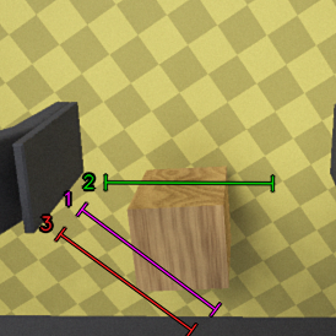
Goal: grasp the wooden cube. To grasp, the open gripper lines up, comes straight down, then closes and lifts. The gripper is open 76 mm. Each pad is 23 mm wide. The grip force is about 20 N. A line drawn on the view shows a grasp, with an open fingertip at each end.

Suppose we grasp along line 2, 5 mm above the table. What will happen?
It's held firmly, and lifts cleanly.
